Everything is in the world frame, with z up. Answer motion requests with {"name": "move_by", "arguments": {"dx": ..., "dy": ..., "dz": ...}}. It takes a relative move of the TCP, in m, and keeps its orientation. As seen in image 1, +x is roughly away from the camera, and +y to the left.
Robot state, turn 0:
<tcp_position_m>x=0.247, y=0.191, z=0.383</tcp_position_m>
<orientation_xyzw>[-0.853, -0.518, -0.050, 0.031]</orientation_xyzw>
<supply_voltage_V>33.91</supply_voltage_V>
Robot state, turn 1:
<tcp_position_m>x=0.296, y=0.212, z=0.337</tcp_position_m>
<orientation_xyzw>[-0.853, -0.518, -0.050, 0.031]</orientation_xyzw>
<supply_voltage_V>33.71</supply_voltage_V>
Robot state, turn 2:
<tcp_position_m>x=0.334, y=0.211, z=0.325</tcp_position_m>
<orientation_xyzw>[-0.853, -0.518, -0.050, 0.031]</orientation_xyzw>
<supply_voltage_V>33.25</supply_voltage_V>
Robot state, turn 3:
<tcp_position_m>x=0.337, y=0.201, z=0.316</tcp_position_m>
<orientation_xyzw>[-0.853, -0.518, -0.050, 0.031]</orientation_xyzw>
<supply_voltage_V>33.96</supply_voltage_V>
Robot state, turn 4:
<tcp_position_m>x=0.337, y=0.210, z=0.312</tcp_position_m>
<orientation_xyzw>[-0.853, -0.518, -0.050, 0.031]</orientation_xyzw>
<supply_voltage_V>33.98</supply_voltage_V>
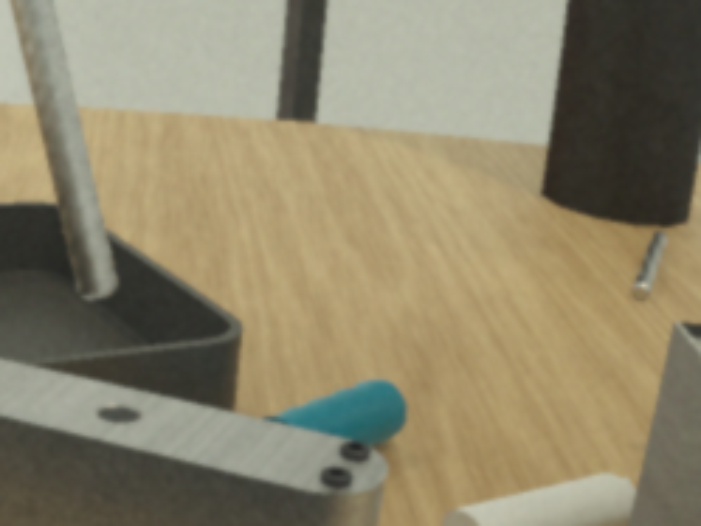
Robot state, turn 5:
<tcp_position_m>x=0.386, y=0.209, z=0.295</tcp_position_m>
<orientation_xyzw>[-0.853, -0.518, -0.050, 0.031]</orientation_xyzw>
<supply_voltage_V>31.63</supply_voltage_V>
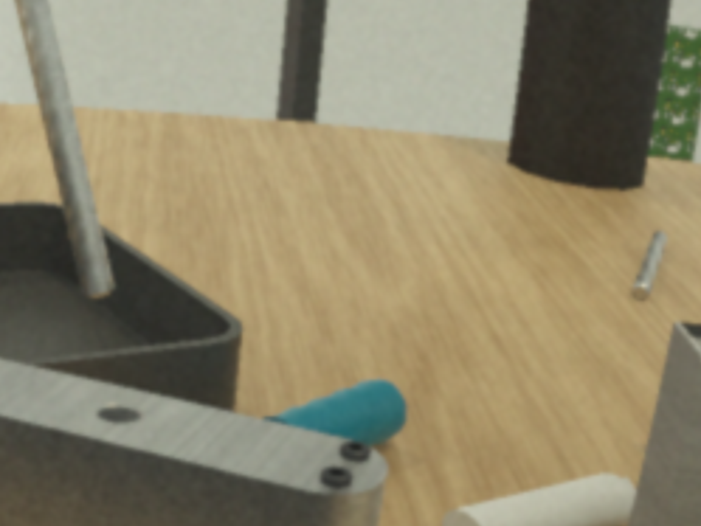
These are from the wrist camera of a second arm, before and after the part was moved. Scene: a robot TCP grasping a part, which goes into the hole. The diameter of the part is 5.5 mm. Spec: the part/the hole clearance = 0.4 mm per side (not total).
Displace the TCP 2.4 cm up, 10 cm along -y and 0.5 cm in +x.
{"name": "move_by", "arguments": {"dx": 0.005, "dy": -0.100, "dz": 0.024}}
